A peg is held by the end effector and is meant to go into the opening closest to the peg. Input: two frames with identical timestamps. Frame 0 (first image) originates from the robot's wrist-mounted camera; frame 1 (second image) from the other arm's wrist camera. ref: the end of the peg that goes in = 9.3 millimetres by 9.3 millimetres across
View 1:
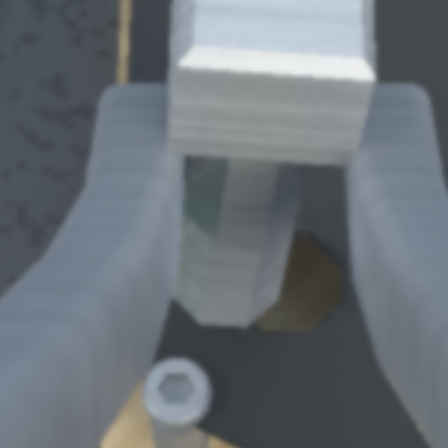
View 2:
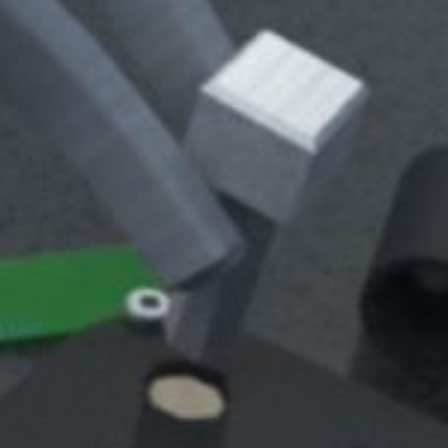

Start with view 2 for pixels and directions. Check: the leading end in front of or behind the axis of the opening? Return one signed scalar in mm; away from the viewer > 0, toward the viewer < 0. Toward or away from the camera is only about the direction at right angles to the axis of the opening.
5.9
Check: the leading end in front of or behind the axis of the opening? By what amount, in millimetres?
5.9 mm behind
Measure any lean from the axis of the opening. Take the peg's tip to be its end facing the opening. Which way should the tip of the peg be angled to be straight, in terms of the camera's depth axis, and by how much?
Toward the camera, 8.6°
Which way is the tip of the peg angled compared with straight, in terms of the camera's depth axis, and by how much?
Away from the camera, 8.6°
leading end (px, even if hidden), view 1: (223, 280)
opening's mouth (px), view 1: (287, 278)
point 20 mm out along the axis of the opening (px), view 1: (289, 176)
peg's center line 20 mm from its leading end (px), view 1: (248, 149)
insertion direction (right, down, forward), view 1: [0.01, 0.55, 0.83]
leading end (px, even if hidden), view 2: (201, 335)
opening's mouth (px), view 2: (188, 388)
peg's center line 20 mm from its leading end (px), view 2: (241, 219)
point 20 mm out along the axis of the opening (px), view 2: (218, 254)
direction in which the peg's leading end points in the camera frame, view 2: [-0.20, 0.74, 0.64]
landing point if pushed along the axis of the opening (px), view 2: (196, 358)
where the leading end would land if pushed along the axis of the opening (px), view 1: (224, 297)
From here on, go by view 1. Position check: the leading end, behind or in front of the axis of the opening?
in front
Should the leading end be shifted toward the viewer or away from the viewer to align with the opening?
away
